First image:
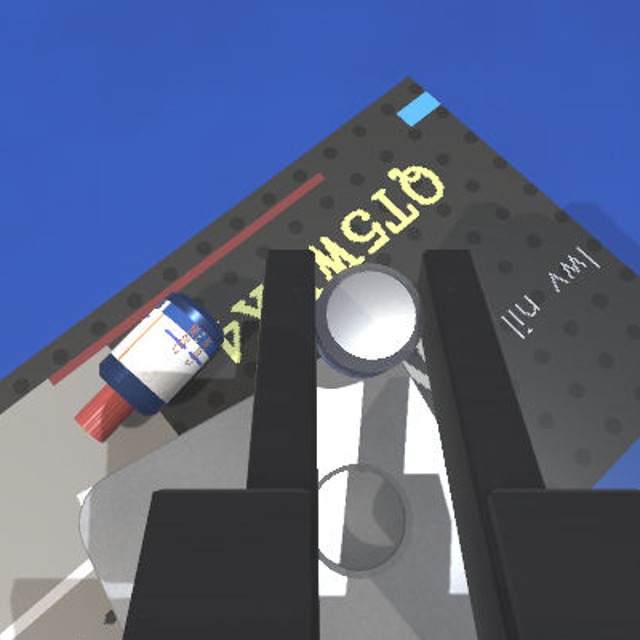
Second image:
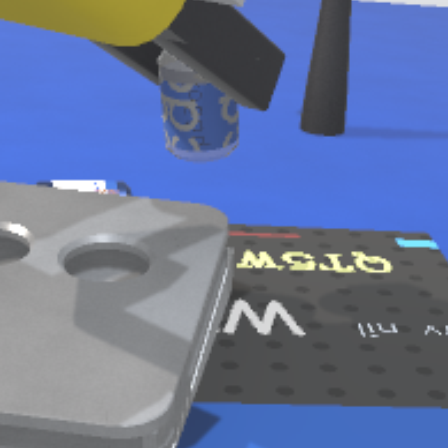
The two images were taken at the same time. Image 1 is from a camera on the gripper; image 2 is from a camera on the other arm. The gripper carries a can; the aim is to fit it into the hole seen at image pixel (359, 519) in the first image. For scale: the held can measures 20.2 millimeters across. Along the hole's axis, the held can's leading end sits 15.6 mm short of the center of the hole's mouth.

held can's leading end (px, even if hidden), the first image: (359, 333)
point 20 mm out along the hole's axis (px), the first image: (373, 530)
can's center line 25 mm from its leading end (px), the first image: (370, 315)
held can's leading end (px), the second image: (202, 150)
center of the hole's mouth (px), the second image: (106, 257)
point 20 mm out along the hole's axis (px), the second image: (102, 181)
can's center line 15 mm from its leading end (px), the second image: (199, 93)
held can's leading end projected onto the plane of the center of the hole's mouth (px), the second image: (201, 204)
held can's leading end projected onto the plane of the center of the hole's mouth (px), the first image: (350, 345)
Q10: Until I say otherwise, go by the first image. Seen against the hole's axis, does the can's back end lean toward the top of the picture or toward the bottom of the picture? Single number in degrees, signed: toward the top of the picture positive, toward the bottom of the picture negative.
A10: -3
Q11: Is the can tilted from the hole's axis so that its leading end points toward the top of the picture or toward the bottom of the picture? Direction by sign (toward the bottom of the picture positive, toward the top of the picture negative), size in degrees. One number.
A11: -3
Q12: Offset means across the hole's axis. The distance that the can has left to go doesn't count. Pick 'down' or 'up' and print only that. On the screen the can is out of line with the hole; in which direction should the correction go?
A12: down
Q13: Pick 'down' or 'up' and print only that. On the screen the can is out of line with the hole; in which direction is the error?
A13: up
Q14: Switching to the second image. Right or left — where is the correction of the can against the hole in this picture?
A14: Left
